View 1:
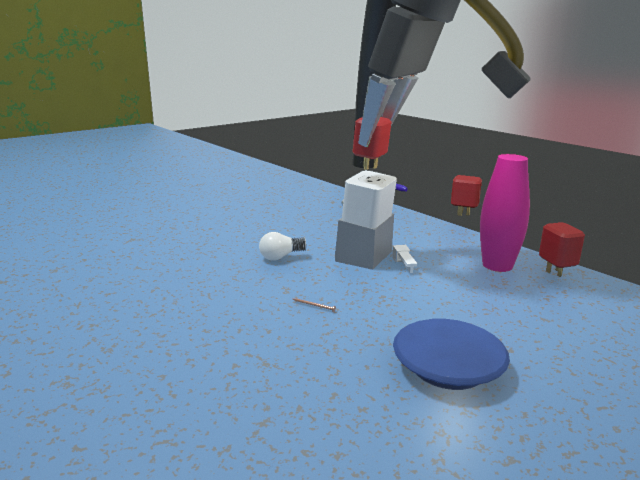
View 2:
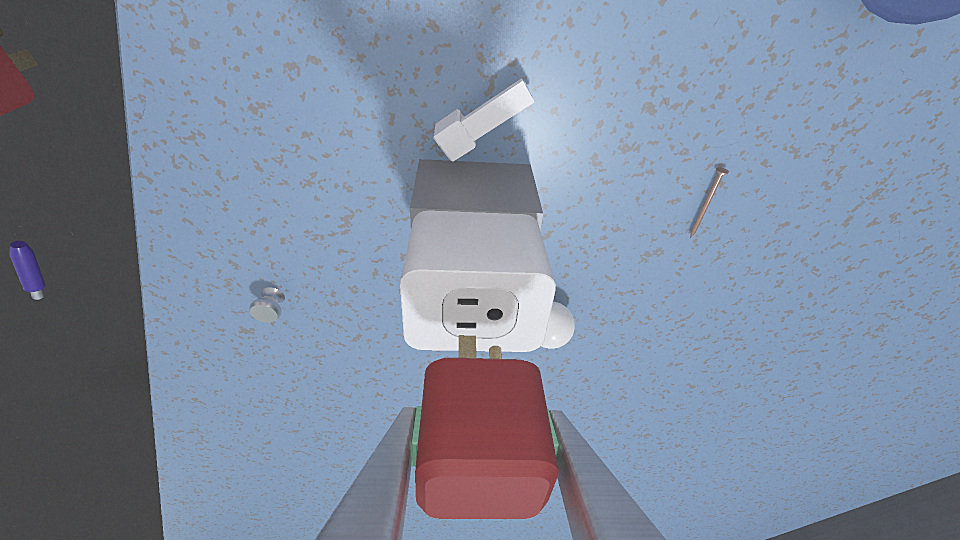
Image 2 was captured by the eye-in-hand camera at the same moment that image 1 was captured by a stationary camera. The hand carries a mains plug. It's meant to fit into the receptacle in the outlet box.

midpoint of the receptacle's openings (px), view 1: x=371, y=179
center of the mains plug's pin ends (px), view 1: x=368, y=167
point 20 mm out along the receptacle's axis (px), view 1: x=373, y=162
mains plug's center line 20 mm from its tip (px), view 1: x=370, y=150
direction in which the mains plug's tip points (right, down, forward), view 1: [-0.09, 0.92, 0.39]
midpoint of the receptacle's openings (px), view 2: x=480, y=314
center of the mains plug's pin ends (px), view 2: x=479, y=348
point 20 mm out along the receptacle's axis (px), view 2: x=481, y=352
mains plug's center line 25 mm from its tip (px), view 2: x=481, y=405
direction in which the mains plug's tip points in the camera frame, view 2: [-0.03, -0.60, 0.80]
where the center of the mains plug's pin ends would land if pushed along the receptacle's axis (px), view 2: x=478, y=324
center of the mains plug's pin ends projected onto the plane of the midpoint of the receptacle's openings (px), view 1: x=366, y=178
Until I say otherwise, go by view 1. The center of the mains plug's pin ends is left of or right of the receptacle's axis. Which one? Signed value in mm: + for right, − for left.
-5.5
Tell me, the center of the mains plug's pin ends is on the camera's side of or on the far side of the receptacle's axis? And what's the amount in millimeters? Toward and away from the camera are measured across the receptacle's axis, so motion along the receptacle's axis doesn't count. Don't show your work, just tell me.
2.2 mm to the far side
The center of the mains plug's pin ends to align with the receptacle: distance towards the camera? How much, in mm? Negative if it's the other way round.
2.2
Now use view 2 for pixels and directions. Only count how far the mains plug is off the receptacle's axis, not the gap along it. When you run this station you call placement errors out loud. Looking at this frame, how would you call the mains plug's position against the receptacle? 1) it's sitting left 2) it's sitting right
1
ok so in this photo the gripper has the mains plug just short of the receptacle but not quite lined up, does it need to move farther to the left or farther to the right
farther to the right
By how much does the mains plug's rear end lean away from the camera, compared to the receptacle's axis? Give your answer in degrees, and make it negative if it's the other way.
0
